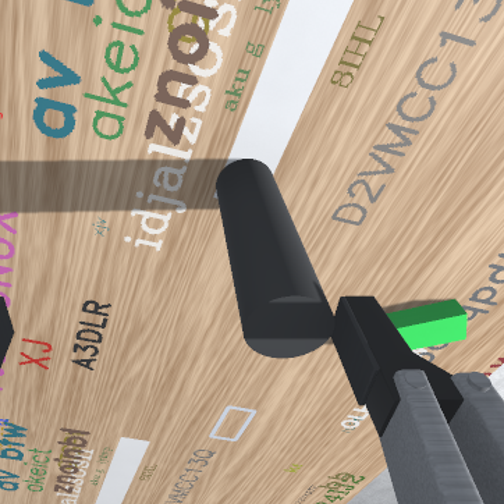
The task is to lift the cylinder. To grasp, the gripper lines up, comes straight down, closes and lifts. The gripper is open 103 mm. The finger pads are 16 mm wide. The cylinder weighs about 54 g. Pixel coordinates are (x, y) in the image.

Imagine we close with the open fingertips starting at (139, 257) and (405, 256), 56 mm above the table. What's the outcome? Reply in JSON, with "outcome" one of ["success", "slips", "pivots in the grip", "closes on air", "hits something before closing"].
{"outcome": "success"}
